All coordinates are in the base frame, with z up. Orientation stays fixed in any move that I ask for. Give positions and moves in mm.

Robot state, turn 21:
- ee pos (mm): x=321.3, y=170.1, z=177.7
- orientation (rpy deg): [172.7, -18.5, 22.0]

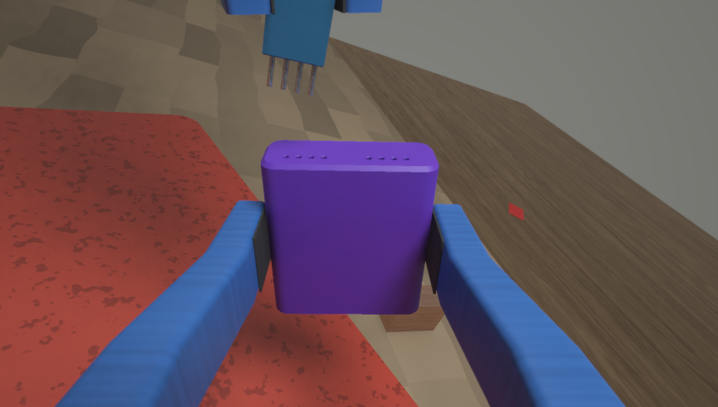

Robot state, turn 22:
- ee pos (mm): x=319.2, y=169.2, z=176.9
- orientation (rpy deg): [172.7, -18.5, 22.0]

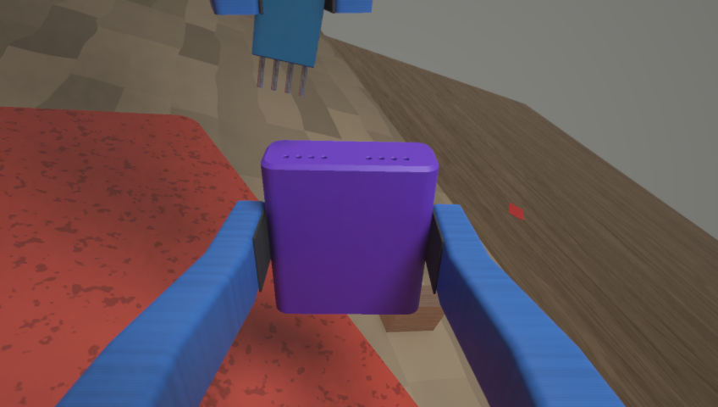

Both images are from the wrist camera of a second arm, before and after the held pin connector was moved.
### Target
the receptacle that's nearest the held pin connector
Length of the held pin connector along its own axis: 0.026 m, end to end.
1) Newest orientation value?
[172.7, -18.5, 22.0]
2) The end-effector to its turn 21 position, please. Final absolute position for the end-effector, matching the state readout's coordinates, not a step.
x=321.3, y=170.1, z=177.7
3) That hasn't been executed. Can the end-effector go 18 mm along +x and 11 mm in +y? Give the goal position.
x=337.2, y=180.2, z=176.9
